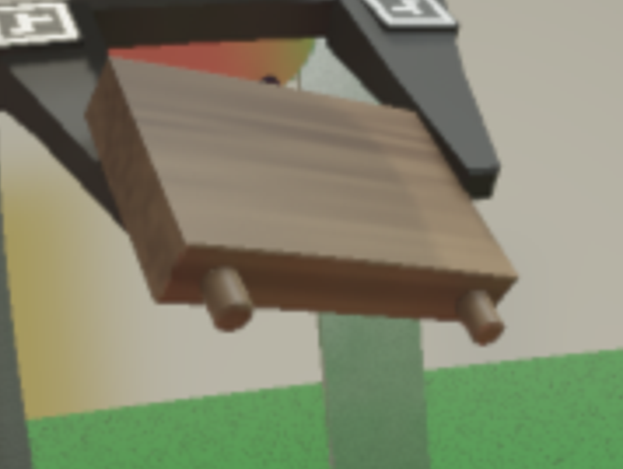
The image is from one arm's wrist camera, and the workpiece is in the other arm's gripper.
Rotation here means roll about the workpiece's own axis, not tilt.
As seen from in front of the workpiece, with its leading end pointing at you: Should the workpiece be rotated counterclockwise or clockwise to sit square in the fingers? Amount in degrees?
Counterclockwise, 16 degrees
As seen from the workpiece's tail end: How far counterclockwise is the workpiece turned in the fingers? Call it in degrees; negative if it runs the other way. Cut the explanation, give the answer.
16
